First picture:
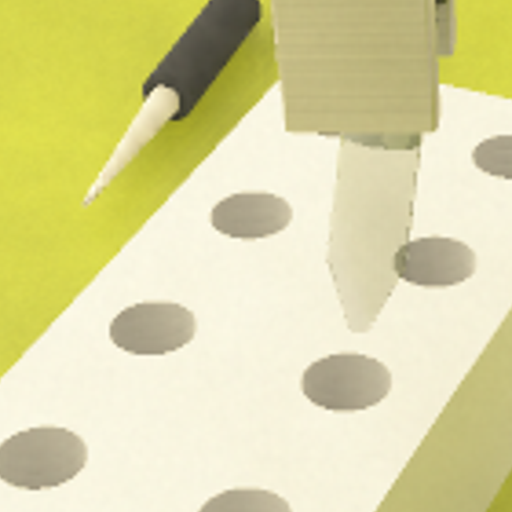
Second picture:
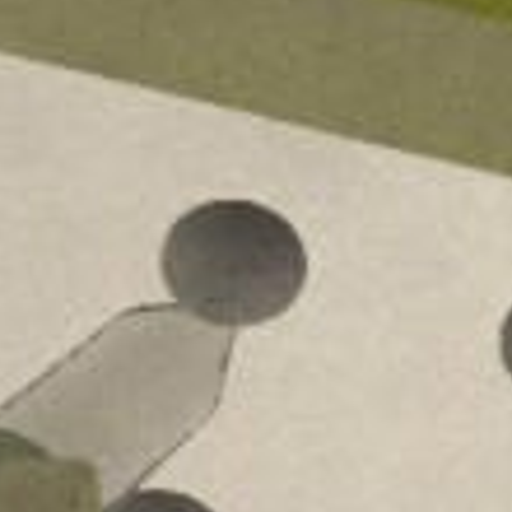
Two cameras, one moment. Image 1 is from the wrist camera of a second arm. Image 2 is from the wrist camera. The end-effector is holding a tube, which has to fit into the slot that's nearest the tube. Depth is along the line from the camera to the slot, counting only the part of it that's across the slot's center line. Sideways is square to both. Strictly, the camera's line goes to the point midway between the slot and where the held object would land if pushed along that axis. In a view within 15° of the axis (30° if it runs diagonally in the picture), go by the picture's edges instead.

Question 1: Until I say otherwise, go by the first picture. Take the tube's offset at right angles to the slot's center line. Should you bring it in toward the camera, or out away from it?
Out away from it
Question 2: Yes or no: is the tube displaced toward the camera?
Yes
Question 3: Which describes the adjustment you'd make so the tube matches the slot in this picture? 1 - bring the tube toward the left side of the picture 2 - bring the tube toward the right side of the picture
1
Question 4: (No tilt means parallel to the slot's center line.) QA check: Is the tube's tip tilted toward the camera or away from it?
The tip is tilted 18° toward the camera.
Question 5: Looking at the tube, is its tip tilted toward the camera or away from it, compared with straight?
toward
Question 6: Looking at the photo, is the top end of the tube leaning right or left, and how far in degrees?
Right, 8°
